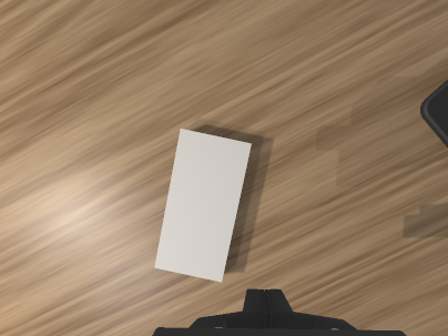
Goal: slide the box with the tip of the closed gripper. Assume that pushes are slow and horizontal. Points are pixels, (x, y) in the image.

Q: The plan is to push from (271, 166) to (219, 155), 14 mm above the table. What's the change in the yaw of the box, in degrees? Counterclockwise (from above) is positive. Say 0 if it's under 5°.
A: 24
